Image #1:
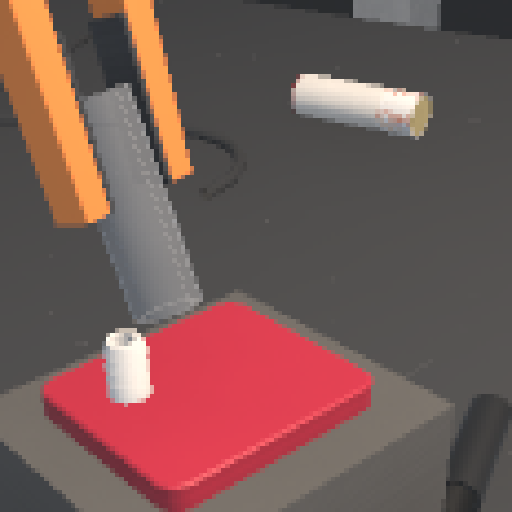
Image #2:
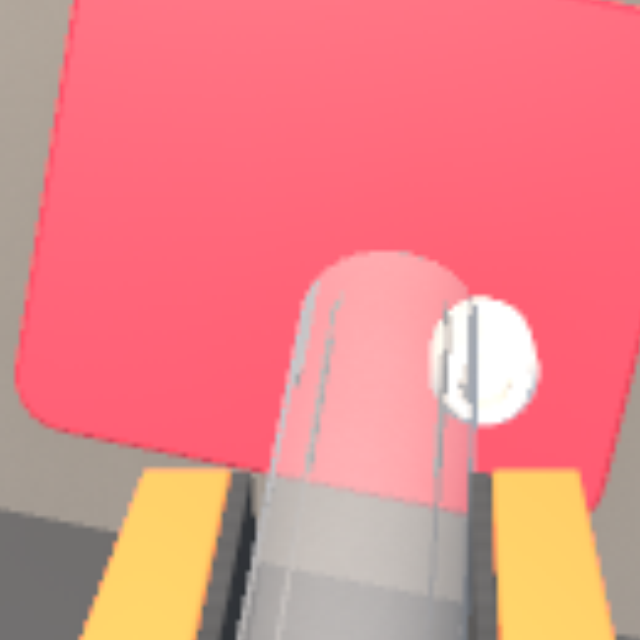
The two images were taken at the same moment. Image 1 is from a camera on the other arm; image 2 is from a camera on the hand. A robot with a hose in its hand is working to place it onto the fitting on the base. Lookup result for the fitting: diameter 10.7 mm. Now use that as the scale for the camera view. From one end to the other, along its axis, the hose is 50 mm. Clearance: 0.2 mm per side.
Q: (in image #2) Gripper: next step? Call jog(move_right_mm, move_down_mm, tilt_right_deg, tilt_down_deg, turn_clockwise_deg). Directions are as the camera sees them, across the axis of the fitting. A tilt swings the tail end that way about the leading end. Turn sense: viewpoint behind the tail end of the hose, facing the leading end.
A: jog(8.8, 6.6, 2, -22, 0)
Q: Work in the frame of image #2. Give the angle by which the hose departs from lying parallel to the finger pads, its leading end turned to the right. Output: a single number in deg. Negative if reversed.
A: 2
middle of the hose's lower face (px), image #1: (168, 310)
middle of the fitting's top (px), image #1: (123, 339)
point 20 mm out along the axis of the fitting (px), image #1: (114, 261)
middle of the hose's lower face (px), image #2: (390, 325)
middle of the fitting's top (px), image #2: (485, 381)
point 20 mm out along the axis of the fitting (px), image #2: (490, 437)
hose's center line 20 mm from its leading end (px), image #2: (374, 461)
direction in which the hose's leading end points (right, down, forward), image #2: [0.04, -0.59, 0.81]
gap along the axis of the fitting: 5 mm
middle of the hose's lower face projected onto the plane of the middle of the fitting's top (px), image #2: (392, 313)
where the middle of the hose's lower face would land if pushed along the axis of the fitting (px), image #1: (170, 331)
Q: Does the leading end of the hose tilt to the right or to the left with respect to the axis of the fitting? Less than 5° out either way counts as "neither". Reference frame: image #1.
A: right
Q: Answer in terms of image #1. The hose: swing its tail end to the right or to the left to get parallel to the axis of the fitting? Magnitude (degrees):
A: 14° right
